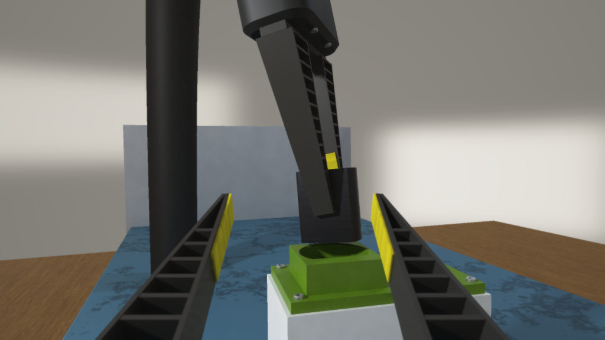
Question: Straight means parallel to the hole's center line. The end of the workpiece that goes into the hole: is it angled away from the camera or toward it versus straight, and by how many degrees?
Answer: Toward the camera, 4°
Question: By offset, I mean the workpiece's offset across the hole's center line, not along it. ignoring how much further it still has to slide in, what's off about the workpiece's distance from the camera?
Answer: it's too far
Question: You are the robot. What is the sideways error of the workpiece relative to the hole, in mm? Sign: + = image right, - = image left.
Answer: -1.7 mm
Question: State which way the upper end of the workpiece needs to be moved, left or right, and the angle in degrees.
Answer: Right, 4 degrees
